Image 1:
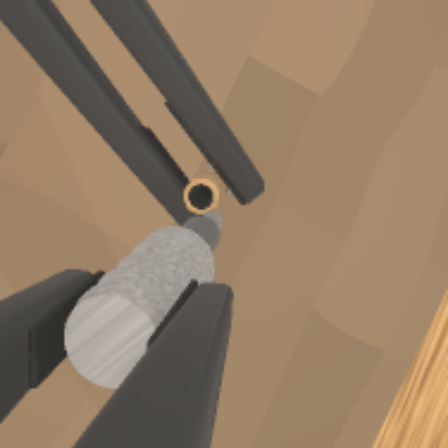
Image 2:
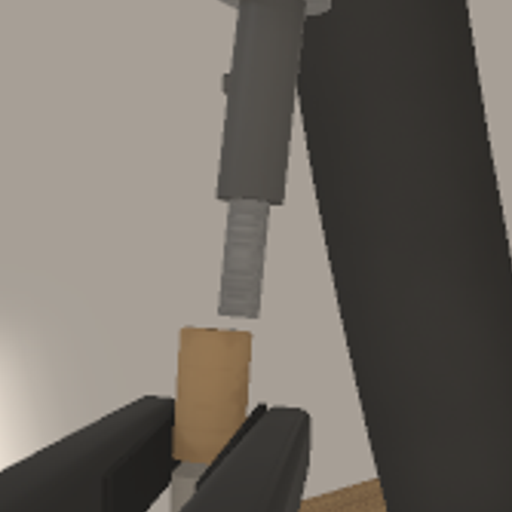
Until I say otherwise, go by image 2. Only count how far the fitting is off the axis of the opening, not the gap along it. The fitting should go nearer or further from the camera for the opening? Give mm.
Nearer, 5.6 mm.

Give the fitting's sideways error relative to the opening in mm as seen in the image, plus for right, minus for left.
+2.5 mm

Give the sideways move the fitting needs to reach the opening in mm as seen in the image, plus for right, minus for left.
-2.5 mm
